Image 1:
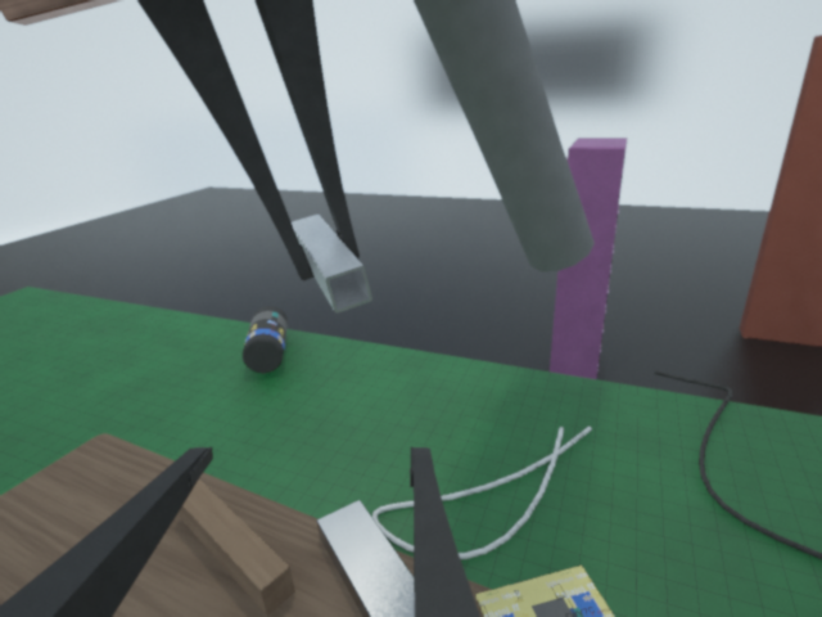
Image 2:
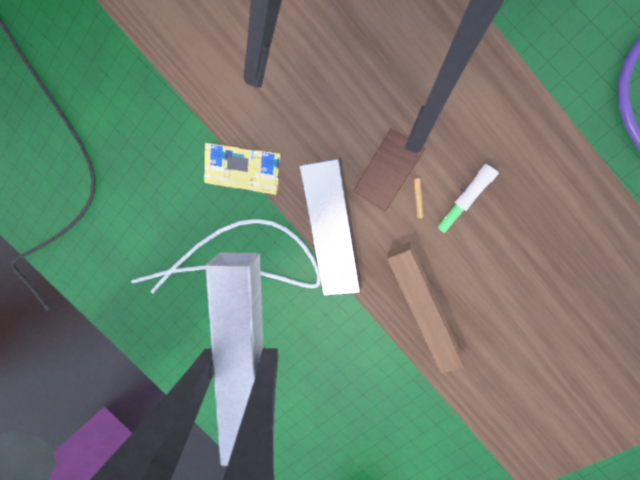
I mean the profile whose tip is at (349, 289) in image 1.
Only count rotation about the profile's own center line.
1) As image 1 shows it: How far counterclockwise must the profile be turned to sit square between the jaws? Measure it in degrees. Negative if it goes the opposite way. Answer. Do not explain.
+4

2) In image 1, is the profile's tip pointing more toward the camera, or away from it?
Toward

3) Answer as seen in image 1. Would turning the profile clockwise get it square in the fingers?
No
